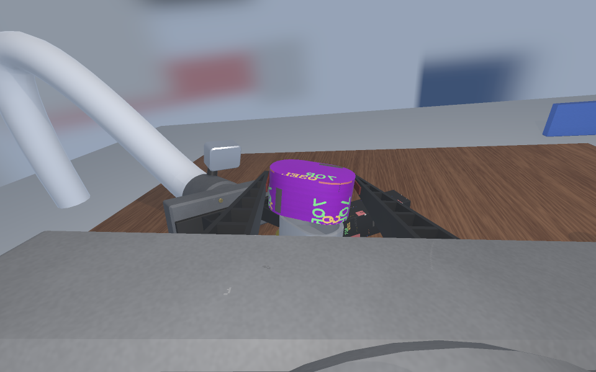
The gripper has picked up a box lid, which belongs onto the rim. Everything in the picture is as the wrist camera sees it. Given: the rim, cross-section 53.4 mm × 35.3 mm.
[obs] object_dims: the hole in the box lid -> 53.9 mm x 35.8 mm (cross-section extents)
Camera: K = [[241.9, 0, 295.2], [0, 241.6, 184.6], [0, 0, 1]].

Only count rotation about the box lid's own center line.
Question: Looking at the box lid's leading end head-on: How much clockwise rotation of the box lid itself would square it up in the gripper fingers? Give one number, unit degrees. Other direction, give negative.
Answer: +18

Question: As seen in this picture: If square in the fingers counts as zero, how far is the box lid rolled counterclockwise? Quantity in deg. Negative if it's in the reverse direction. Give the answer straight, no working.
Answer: -18

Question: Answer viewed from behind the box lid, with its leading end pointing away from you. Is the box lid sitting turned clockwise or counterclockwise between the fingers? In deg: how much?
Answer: 18 deg clockwise
